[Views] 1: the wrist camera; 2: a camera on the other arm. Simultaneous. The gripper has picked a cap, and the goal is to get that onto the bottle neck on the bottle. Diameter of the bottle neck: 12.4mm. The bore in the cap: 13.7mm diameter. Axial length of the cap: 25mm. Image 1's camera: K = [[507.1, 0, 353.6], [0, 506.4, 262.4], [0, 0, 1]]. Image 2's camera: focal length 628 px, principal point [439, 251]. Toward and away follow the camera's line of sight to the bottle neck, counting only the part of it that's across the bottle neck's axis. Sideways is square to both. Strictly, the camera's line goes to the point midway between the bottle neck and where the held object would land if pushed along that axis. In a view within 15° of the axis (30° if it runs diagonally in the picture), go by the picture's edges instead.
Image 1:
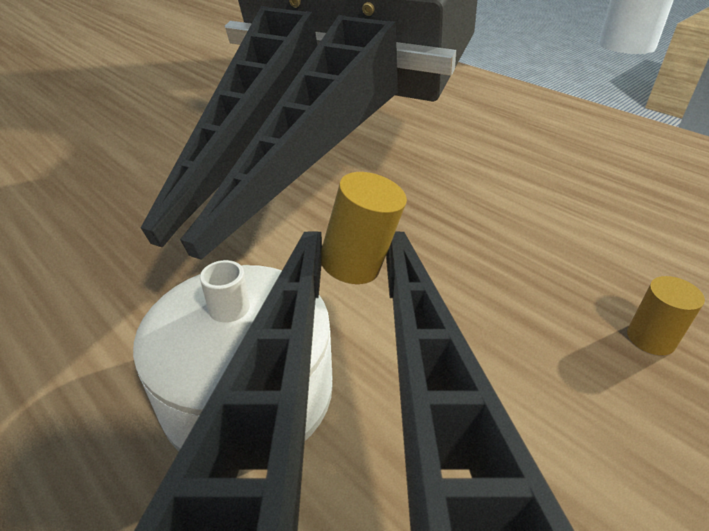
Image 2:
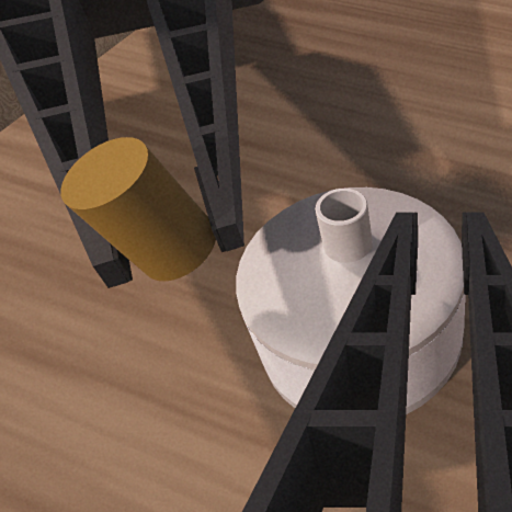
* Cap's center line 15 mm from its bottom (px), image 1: [363, 221]
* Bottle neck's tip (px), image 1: [221, 273]
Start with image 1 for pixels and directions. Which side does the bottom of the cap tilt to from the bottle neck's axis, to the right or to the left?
Left
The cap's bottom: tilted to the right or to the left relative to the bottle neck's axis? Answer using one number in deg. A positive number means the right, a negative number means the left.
-14
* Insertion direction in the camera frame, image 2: [0.01, 0.65, 0.76]
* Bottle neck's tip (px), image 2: [341, 205]
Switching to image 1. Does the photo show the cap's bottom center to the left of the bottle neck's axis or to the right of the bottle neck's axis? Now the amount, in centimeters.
3.64 cm right
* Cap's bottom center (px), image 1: [349, 263]
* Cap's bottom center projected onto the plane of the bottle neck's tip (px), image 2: [184, 256]
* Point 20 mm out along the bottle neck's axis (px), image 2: [329, 139]
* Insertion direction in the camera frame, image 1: [0.00, 0.76, 0.64]
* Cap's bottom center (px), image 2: [179, 247]
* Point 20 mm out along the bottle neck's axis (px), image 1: [208, 216]
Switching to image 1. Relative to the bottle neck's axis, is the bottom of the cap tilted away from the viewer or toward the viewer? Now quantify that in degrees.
3° away
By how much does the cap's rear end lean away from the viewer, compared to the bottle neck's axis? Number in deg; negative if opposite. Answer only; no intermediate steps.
-3
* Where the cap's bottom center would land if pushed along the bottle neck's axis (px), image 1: [349, 271]
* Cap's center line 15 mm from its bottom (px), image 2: [137, 204]
